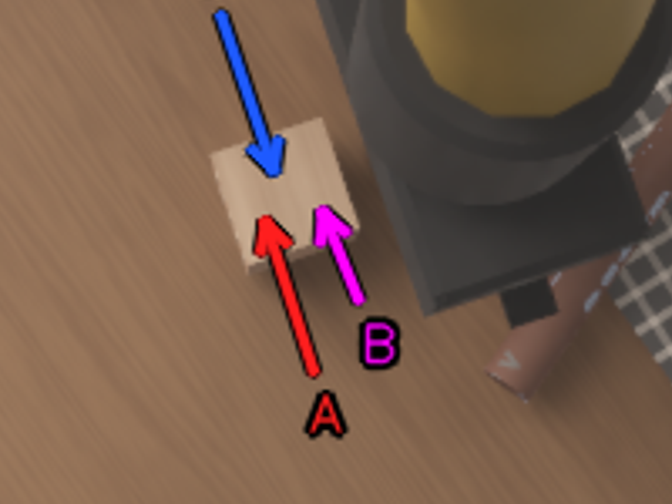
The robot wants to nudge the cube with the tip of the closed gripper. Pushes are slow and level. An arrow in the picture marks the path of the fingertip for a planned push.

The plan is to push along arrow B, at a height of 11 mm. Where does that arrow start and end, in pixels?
From (358, 299) to (323, 212)

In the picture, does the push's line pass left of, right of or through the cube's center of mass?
Right of it

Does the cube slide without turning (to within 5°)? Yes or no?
No
